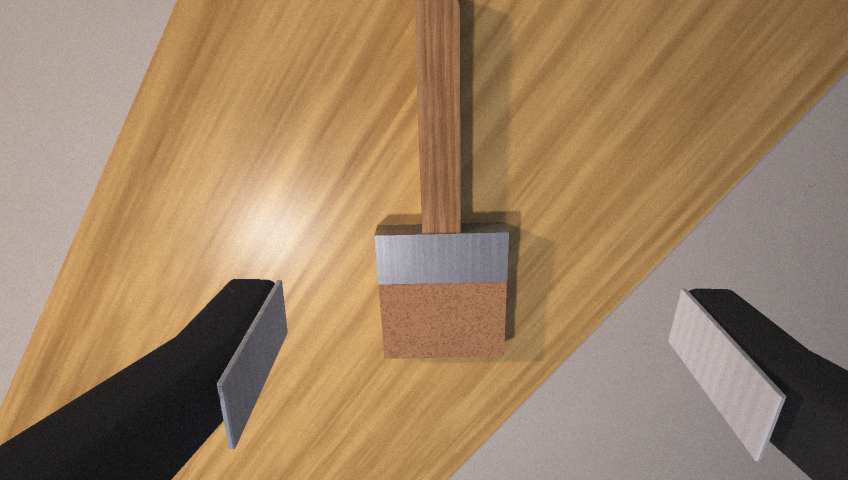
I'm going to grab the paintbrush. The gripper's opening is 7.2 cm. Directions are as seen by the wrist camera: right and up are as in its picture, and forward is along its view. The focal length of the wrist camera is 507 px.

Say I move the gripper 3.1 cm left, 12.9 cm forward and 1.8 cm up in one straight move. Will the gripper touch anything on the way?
No.

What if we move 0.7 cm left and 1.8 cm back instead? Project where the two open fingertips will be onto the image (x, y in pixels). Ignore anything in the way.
(204, 322) and (686, 333)

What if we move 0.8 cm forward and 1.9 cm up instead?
(296, 208) and (654, 215)
